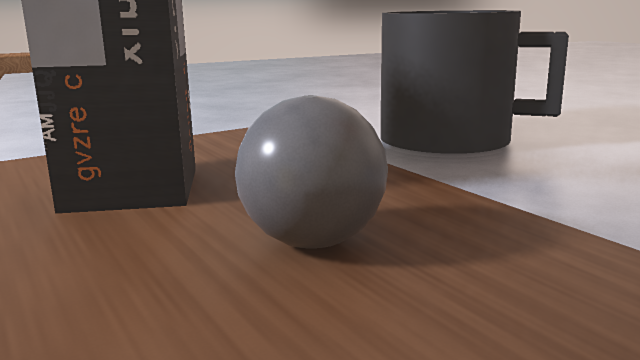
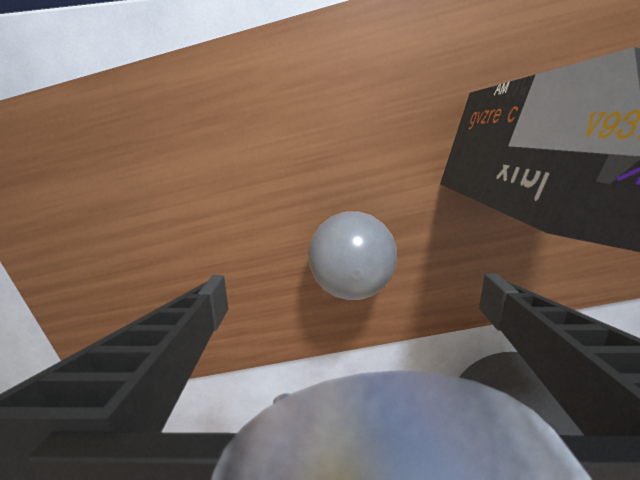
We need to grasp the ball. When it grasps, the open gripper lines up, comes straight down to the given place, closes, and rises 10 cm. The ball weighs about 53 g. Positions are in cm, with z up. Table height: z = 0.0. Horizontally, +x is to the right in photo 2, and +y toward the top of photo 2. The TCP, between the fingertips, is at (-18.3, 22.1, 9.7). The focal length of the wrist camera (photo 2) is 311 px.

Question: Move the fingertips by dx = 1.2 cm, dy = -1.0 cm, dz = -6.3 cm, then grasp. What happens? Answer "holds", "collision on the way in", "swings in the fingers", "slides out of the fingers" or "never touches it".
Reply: holds

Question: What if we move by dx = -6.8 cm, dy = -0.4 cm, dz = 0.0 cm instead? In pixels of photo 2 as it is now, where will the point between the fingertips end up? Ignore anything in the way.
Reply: (190, 299)

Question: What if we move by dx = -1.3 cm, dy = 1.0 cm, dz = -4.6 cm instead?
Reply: (321, 233)
